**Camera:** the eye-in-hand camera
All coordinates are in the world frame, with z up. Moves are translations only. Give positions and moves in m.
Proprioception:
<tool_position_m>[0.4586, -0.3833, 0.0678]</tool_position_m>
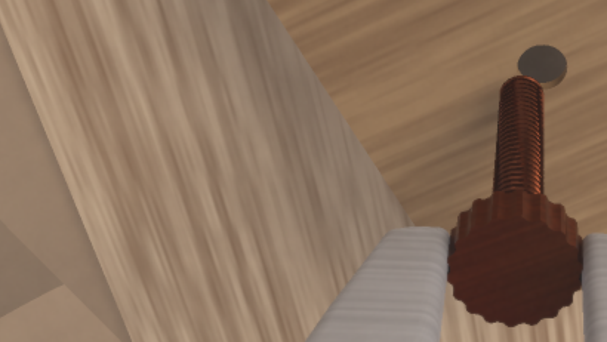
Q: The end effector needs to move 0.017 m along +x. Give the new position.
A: [0.4756, -0.3833, 0.0678]
